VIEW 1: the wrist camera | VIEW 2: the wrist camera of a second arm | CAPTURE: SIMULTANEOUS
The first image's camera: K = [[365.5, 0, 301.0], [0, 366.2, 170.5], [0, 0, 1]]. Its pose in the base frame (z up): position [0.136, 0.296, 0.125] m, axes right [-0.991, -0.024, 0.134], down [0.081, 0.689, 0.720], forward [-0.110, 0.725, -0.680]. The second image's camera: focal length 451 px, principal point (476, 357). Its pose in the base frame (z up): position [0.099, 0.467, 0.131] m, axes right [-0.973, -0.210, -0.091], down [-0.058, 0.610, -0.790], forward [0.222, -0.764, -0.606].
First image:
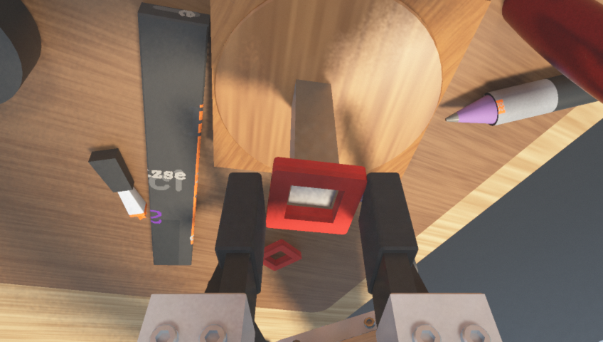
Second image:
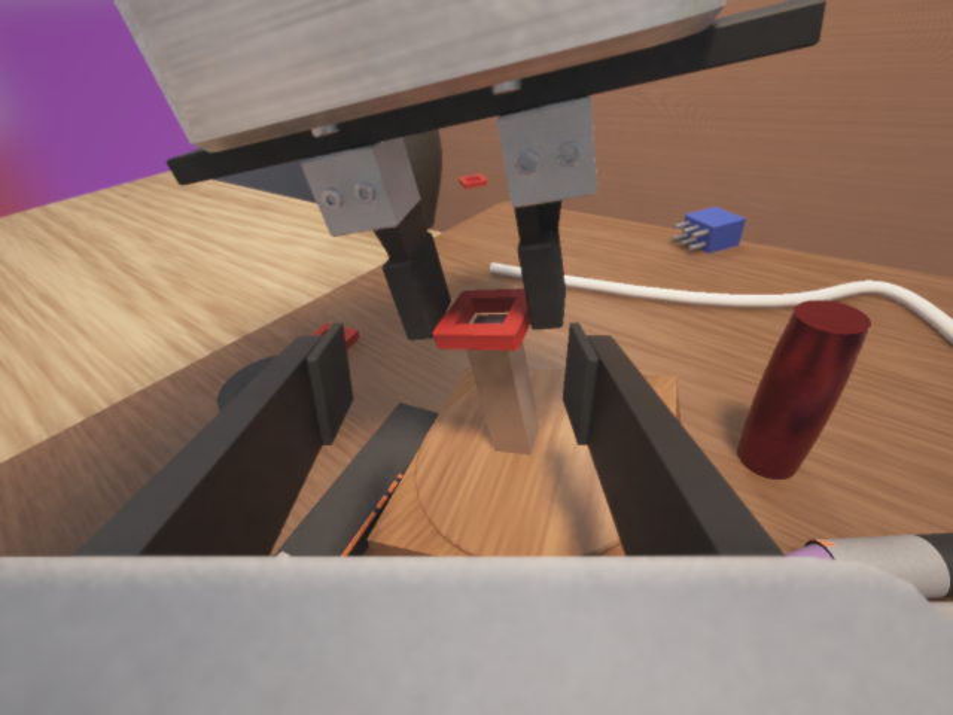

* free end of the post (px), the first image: (313, 190)
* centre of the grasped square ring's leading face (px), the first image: (312, 191)
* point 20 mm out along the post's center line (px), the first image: (315, 257)
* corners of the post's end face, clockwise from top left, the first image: (294, 172), (340, 177), (330, 206), (288, 202)
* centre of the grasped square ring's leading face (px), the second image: (489, 325)
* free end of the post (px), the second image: (490, 326)
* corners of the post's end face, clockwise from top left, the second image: (477, 314), (517, 314), (505, 339), (462, 338)
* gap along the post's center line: 0 mm
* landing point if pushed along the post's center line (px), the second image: (490, 326)
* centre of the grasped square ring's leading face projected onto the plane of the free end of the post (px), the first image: (312, 190)

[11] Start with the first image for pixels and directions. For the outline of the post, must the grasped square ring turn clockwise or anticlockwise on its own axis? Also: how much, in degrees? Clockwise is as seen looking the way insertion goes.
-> 0°

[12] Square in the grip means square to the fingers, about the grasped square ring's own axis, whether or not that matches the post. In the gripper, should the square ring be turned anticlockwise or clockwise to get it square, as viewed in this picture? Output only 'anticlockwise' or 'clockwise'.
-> anticlockwise

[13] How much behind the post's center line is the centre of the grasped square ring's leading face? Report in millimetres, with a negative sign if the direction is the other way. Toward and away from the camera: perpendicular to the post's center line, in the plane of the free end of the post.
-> 0

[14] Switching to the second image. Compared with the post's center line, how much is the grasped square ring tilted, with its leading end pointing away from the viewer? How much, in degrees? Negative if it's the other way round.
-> 0

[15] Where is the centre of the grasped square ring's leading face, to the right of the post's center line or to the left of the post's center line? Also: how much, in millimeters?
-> 0 mm
